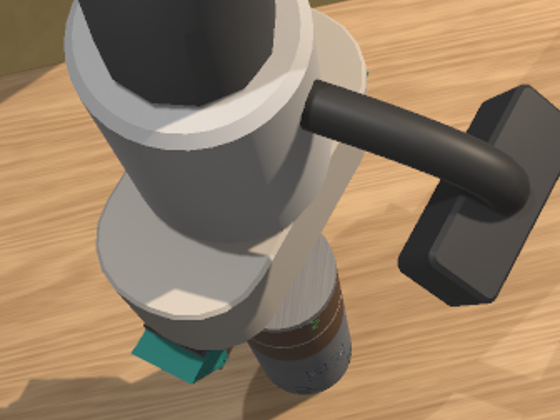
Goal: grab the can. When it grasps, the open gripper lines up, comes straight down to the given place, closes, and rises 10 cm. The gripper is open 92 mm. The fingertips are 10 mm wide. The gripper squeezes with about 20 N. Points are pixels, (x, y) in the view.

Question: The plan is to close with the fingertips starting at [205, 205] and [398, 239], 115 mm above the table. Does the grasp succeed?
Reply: No
